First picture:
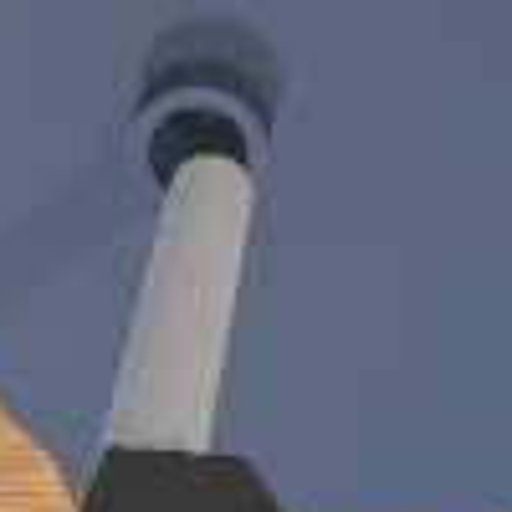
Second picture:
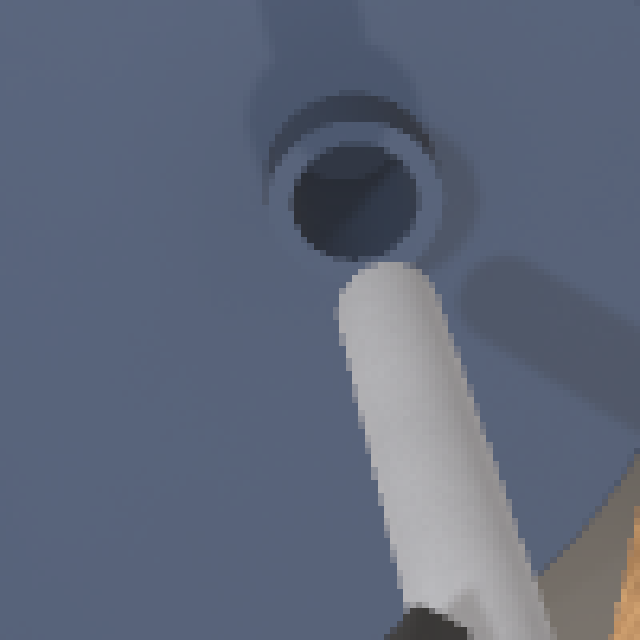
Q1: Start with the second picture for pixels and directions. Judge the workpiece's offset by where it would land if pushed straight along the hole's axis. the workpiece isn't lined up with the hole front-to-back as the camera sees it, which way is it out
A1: back, away from the camera
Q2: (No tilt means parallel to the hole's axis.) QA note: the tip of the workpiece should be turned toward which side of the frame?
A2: Right
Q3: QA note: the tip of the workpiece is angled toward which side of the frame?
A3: Left
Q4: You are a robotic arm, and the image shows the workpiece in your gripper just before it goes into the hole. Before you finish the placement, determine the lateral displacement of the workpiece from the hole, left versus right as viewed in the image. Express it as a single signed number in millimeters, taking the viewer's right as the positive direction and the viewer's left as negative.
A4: +1.3 mm
